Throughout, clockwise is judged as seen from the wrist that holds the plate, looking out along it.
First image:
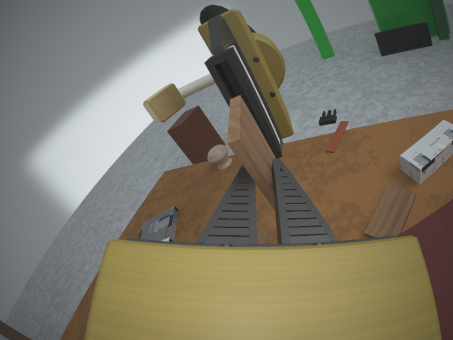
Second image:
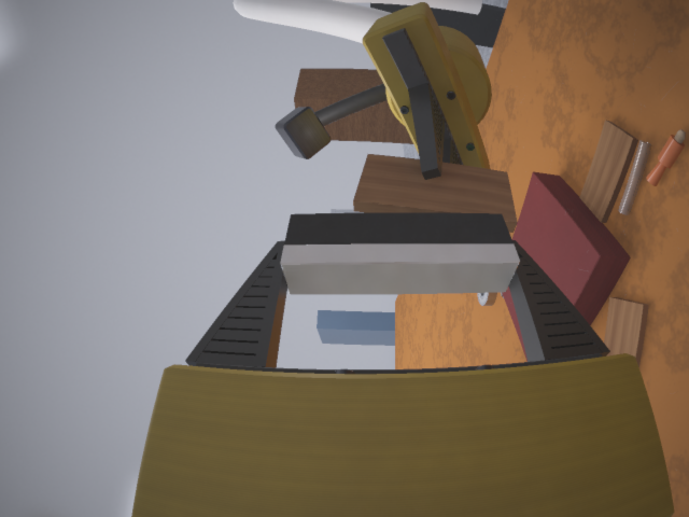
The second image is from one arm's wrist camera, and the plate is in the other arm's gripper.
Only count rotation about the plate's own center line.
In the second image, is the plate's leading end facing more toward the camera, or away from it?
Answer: Toward
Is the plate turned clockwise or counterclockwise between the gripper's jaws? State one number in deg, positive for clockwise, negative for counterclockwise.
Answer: -27
